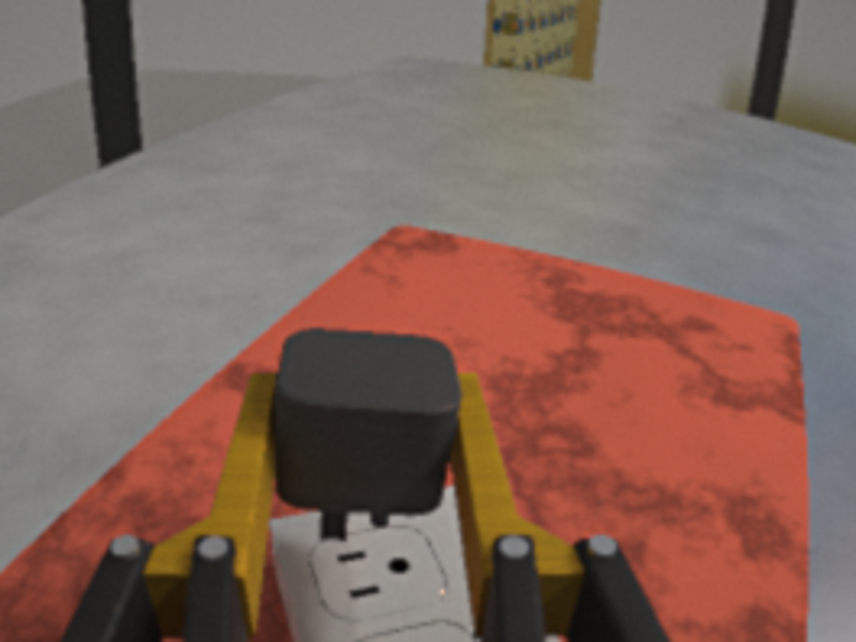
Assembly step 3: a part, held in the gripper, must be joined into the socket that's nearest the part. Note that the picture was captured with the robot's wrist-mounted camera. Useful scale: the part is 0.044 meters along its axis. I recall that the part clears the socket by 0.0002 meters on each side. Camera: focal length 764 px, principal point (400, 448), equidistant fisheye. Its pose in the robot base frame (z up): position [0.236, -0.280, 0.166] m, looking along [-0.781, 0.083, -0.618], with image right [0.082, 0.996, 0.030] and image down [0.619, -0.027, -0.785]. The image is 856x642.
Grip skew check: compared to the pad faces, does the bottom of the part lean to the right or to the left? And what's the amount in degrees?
4° left
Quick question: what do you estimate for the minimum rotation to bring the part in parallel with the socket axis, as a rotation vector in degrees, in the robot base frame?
[4, 1, 0]
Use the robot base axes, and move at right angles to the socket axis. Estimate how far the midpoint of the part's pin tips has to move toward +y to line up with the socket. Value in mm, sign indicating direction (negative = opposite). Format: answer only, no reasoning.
6
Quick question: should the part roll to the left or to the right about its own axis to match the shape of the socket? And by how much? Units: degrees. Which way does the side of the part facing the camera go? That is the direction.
15° right
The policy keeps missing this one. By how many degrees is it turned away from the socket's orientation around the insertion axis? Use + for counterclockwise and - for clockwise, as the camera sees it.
-15°
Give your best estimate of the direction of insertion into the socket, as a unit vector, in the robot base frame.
[0.00, 0.00, -1.00]
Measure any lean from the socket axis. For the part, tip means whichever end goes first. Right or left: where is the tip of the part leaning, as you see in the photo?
left
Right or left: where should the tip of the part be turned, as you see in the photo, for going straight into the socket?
right
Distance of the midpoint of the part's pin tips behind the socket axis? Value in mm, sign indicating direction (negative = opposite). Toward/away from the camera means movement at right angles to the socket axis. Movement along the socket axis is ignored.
-1
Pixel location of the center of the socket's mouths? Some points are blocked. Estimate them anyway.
(377, 570)
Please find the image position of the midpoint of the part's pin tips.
(354, 522)
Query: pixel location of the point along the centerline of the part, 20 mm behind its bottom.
(360, 456)
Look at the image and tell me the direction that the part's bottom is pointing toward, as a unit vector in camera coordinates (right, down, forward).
[-0.11, 0.80, 0.59]
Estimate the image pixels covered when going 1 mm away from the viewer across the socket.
2.8
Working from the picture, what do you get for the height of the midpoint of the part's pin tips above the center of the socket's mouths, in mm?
19
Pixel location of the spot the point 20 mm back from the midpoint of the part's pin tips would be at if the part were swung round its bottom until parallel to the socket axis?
(353, 457)
